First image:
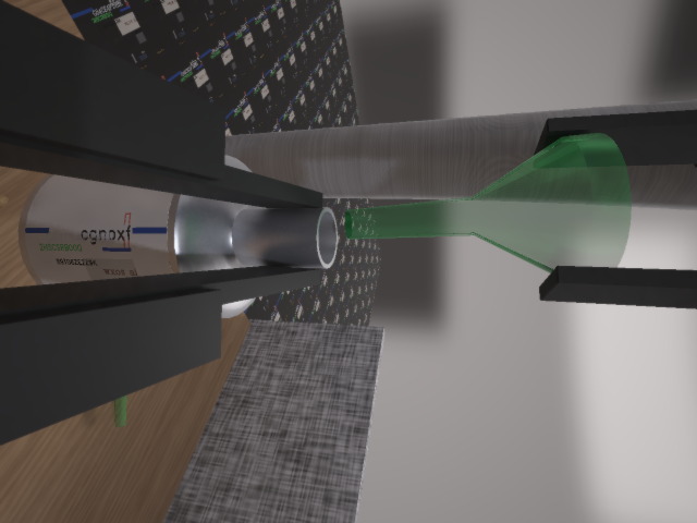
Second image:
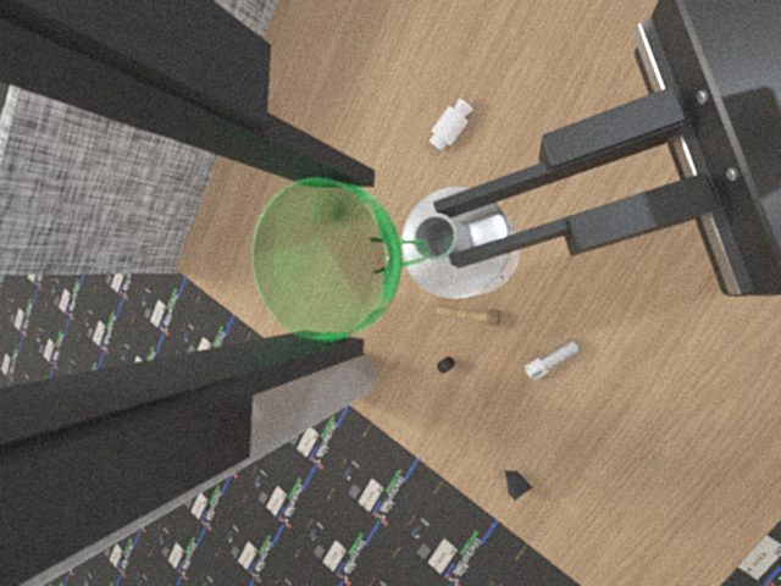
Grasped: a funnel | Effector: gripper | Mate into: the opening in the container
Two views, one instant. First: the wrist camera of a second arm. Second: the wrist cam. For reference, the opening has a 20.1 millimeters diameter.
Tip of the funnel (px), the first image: (347, 224)
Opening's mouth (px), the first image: (327, 237)
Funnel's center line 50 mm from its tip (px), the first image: (479, 215)
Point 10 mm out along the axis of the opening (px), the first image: (353, 238)
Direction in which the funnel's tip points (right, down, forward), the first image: [-0.98, 0.05, 0.20]
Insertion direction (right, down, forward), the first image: [-0.96, -0.02, 0.29]
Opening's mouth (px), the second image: (434, 236)
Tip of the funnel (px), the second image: (418, 251)
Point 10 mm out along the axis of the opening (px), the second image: (428, 234)
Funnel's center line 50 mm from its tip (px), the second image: (371, 255)
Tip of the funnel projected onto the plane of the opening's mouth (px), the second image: (422, 252)
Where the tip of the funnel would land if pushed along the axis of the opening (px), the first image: (335, 224)
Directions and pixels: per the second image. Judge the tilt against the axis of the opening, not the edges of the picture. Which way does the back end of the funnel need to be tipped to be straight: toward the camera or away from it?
The back end needs to be tipped toward the camera.
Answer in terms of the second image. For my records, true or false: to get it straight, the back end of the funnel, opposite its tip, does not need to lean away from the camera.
True
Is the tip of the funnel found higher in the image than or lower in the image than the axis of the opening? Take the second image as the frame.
Lower
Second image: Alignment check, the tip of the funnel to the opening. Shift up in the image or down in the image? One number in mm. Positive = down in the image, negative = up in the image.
-9.0
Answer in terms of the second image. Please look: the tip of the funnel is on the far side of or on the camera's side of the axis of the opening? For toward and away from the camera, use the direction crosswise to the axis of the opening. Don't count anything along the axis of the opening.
Far side
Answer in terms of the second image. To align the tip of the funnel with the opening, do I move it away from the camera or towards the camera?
Towards
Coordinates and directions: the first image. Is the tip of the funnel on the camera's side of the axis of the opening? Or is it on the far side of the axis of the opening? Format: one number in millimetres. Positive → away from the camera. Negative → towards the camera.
+8.6
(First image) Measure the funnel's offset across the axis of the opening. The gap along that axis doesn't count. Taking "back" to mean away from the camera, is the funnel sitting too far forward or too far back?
too far back
